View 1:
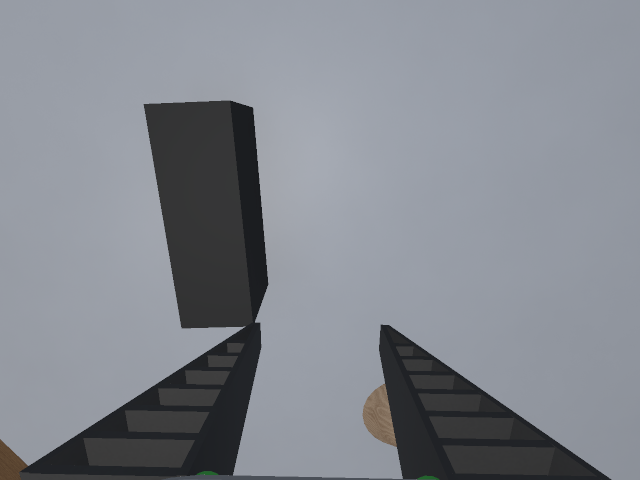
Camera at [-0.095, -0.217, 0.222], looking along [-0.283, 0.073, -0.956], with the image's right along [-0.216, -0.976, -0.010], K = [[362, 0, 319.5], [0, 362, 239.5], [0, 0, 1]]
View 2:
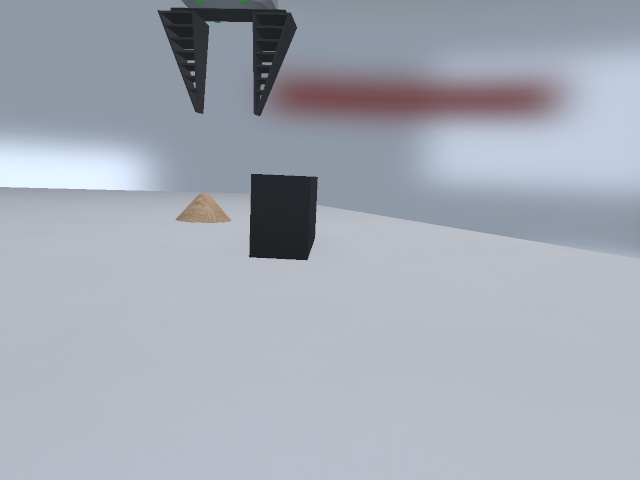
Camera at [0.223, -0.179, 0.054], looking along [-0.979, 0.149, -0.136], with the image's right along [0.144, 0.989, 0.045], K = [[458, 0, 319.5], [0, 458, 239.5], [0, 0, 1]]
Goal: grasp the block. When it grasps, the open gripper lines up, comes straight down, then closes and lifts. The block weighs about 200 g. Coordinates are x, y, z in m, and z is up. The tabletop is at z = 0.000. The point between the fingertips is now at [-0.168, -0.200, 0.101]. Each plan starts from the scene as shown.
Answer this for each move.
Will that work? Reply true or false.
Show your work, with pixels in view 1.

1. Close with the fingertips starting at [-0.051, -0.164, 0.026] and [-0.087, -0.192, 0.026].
Open fingertips: [199, 63] and [272, 124]
Their height above the table: 0.026 m
Way in: clear.
The fingers overlap it by 0.028 m from their tips.
They meet a corner or a slope.
That's too steep for friction to hold.
Answer: false

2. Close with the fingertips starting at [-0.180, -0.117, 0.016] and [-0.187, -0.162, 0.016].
Open fingertips: [197, 302] and [268, 299]
Their height above the table: 0.016 m
Way in: clear.
The fingers overlap it by 0.038 m from their tips.
Width at the pads: 0.037 m
Once gripped, the pads press on it head-on.
Weight: about 200 g
Center of mass: [218, 212], 0.055 m horizontally from the middle of where it's gripped
The pads can hold that.
Answer: true

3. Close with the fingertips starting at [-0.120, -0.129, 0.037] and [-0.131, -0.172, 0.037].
Open fingertips: [169, 216] and [255, 218]
Their height above the table: 0.037 m
Way in: clear.
The fingers overlap it by 0.017 m from their tips.
Width at the pads: 0.038 m
Once gripped, the pads press on it head-on.
Weight: about 200 g
Center of mass: [218, 212], 0.000 m horizontally from the middle of where it's gripped
The pads can hold that.
Answer: true
